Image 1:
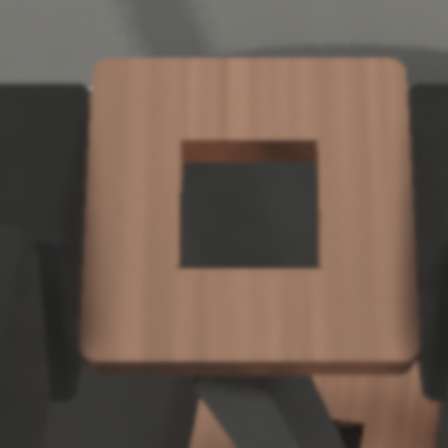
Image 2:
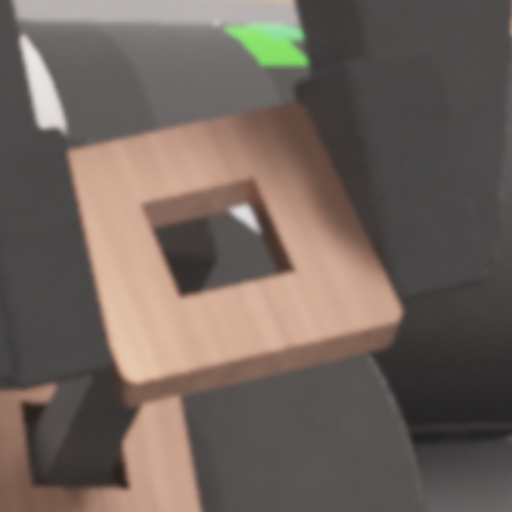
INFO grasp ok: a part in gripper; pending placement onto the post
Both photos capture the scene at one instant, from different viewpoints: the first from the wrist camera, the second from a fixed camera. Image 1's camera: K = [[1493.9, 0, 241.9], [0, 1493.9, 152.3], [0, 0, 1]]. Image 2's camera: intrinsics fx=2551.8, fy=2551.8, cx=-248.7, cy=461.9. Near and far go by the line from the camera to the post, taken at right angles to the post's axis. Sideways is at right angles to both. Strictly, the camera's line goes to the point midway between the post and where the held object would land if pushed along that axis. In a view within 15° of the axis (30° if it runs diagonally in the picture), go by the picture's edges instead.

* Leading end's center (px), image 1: (249, 223)
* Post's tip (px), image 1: (238, 352)
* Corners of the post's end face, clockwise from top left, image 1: (211, 315), (278, 323), (265, 390), (198, 381)
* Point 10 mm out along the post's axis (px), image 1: (212, 308)
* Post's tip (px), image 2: (180, 226)
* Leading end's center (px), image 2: (211, 265)
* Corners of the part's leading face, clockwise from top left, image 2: (34, 187), (294, 129), (396, 346), (122, 411)
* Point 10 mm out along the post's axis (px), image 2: (214, 155)
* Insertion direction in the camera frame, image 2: [-0.15, 0.53, 0.83]
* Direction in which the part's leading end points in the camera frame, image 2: [0.03, 0.52, 0.85]
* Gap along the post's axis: 5.7 mm
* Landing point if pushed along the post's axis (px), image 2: (191, 304)
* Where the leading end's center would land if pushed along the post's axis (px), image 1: (262, 251)
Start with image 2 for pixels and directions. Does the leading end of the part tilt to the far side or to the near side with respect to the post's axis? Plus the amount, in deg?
Far side, 6°
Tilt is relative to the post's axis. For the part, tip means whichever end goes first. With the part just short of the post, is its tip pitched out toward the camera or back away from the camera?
Back away from the camera
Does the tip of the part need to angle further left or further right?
Further left
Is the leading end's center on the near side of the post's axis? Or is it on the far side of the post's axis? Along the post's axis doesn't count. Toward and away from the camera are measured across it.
Near side
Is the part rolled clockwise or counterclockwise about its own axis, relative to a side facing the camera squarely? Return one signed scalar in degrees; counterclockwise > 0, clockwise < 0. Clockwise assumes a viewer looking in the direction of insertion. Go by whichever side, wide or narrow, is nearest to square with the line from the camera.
29
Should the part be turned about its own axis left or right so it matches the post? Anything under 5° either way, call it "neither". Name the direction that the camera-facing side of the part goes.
Left
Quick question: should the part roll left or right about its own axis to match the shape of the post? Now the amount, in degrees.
Left, 11°
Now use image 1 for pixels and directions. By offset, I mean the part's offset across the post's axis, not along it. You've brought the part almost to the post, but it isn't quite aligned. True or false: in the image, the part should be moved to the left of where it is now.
True
